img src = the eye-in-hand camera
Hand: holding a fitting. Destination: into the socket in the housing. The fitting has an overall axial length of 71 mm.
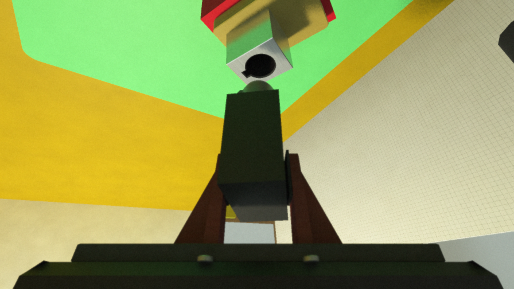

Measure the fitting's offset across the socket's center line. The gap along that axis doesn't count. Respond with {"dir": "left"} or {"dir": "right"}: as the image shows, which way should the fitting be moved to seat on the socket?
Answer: {"dir": "right"}
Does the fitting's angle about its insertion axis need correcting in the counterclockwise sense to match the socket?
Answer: Yes.
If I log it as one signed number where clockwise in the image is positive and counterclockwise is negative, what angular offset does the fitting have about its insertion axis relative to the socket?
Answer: 25.5°
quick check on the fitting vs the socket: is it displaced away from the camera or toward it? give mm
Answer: toward the camera, 7.4 mm
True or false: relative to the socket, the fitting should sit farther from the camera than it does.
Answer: True
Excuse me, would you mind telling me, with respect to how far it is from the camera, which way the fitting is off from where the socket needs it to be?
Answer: Too near the camera
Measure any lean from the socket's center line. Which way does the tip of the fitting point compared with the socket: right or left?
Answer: Right
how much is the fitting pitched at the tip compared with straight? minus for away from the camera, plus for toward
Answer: -5.8°
